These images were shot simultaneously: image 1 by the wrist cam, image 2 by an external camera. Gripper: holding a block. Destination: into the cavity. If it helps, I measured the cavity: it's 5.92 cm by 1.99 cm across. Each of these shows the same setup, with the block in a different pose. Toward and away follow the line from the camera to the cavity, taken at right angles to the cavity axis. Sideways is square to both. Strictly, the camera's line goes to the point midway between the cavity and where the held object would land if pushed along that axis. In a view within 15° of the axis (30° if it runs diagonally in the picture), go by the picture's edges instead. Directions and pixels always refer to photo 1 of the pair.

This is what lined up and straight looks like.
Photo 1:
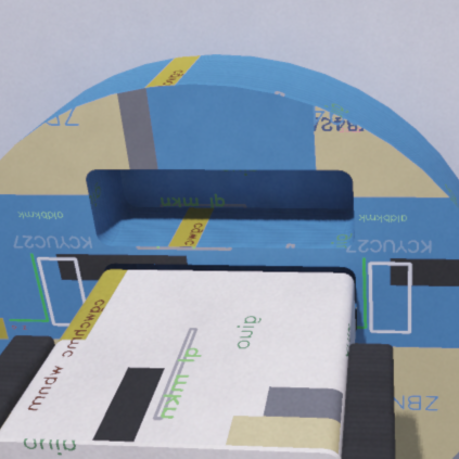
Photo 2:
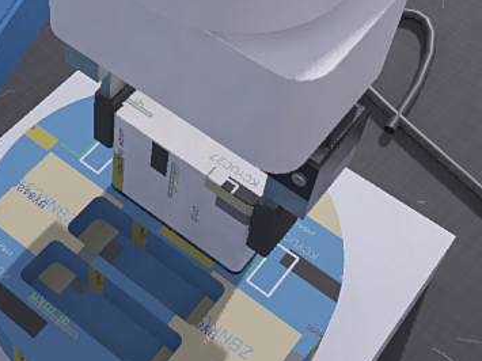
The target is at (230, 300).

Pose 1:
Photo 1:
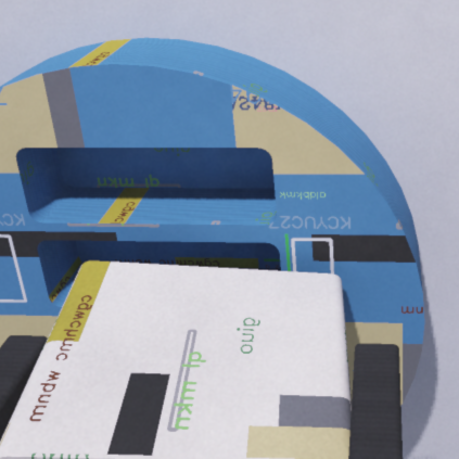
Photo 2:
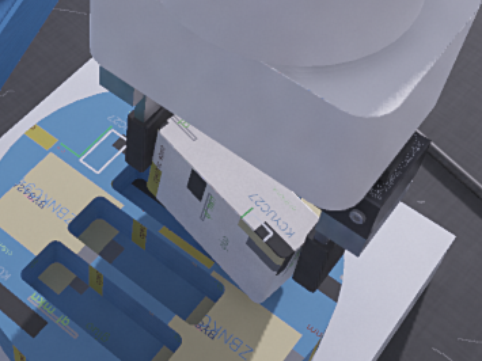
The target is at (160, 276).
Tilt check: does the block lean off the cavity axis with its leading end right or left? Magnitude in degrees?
Left, 9°

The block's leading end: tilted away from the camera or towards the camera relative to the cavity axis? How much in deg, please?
Towards, 2°
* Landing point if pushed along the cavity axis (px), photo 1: (219, 280)

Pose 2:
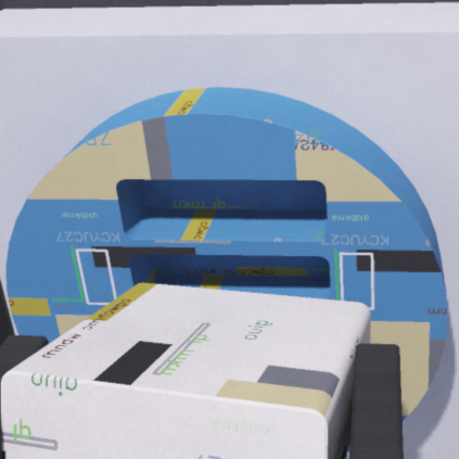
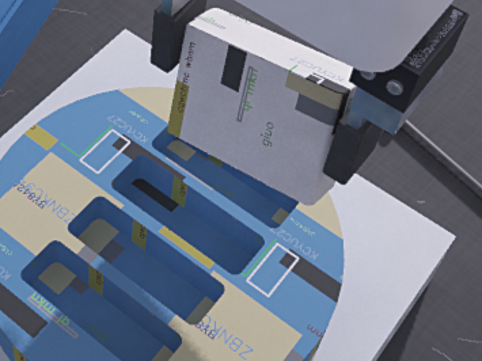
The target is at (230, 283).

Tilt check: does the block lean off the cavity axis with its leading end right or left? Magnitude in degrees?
Right, 13°

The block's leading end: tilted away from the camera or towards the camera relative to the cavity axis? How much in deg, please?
Away, 15°
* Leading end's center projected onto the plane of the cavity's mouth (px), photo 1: (271, 245)

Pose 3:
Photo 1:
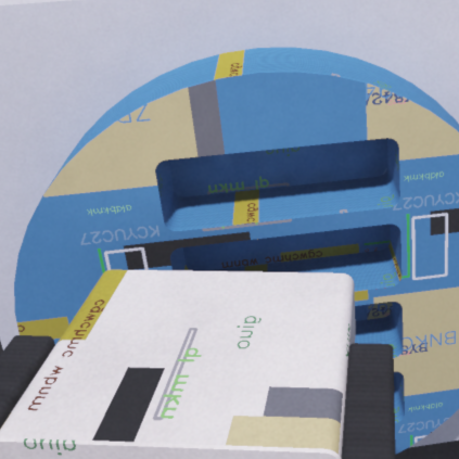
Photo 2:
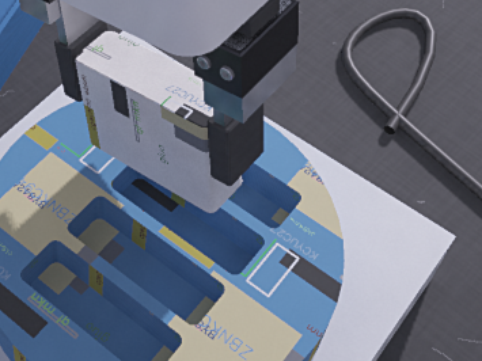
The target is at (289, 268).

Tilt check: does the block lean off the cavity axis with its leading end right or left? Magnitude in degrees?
Right, 10°

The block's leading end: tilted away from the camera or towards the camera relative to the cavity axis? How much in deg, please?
Towards, 1°
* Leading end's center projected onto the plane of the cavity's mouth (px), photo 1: (232, 263)

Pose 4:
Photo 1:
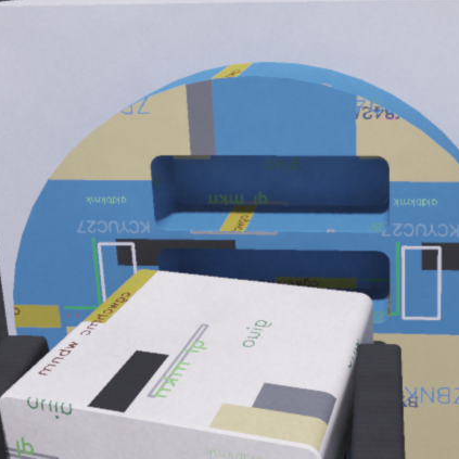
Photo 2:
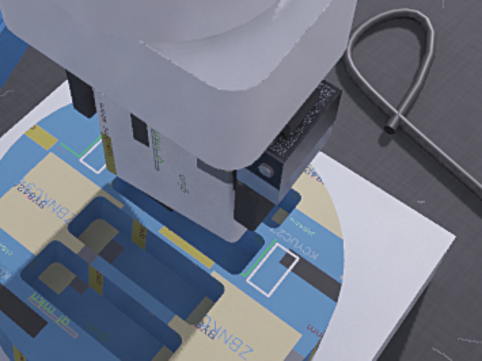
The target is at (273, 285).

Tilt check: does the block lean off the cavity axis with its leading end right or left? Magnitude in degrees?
Right, 9°

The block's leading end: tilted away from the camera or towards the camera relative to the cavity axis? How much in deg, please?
Towards, 4°
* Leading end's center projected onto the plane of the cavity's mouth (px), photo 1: (261, 286)

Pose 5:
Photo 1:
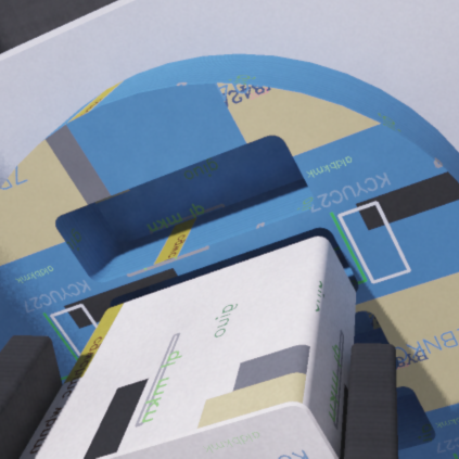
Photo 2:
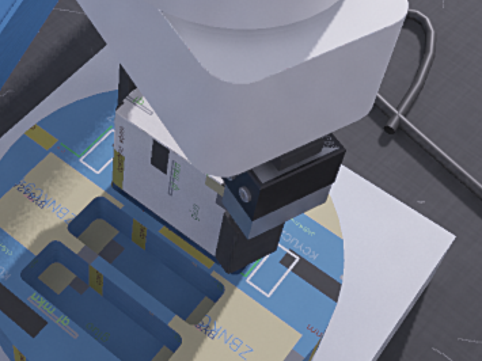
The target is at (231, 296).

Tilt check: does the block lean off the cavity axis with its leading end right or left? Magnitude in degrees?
0°

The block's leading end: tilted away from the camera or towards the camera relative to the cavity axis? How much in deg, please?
0°
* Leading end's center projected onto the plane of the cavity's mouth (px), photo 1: (231, 296)
